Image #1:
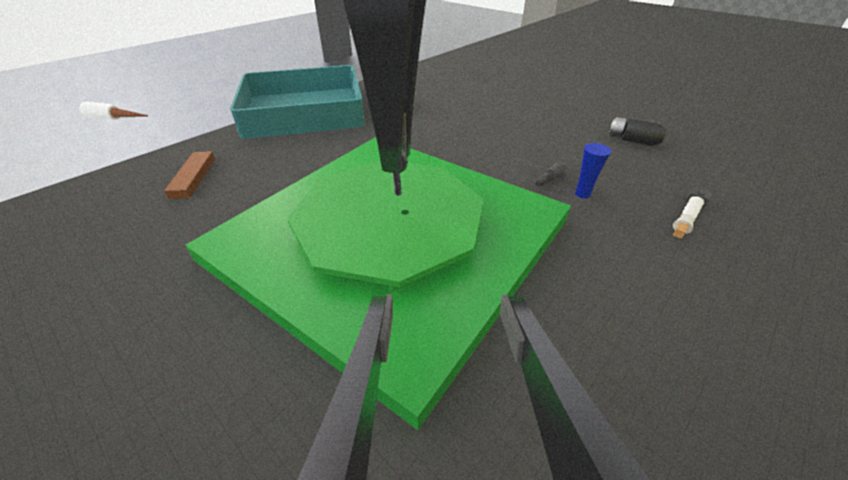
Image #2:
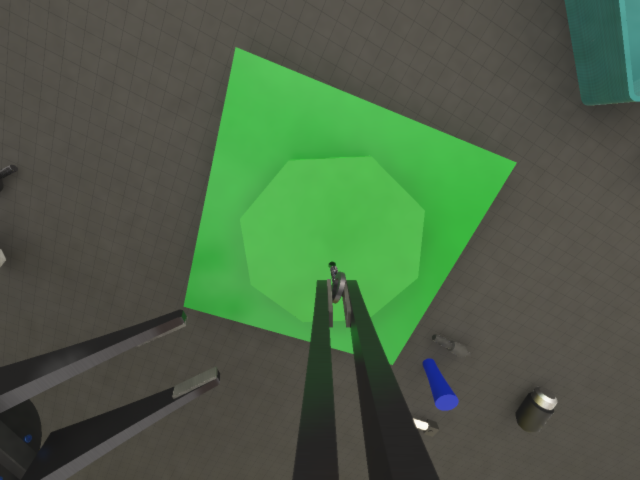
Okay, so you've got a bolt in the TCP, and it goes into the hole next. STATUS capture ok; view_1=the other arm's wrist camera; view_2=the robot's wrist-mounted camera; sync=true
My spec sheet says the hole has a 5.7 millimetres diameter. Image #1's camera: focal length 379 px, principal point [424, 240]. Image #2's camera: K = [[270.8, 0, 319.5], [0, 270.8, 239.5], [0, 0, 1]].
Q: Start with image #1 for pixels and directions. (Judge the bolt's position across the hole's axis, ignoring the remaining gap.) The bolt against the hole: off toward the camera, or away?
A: away
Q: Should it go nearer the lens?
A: Yes
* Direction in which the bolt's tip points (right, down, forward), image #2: [-0.04, -0.32, 0.95]
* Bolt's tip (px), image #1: [398, 194]
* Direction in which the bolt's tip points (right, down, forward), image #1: [0.05, 0.78, 0.62]
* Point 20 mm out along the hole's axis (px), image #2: [333, 279]
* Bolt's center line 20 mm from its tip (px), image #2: [336, 283]
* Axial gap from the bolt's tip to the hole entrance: 13.7 mm
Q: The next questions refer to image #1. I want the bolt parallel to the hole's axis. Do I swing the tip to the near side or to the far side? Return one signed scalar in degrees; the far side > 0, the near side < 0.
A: +3.3
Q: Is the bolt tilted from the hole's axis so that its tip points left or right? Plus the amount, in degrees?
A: Right, 2.4°
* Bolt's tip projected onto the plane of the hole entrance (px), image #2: [332, 259]
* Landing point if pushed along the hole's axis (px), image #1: [399, 210]
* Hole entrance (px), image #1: [405, 212]
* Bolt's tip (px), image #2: [333, 268]
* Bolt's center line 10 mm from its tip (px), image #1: [396, 180]
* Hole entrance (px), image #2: [332, 265]
